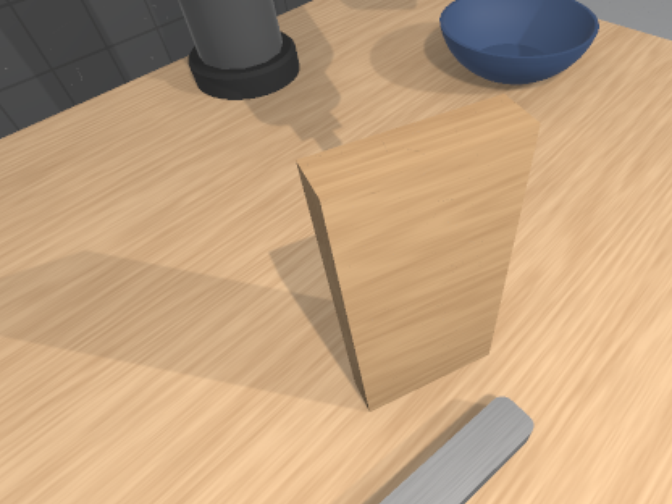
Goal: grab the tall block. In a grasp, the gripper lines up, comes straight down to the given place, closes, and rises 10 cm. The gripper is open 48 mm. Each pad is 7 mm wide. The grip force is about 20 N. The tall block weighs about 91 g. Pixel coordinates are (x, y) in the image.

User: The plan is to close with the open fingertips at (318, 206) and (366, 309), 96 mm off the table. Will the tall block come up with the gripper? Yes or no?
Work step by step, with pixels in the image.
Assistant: Way in: clear.
The fingers overlap it by 32 mm from their tips.
Width at the pads: 18 mm
Once gripped, the pads press on it head-on.
Weight: about 91 g
Center of mass: (422, 287), 29 mm horizontally from the middle of where it's gripped
The pads can hold that.
Answer: Yes
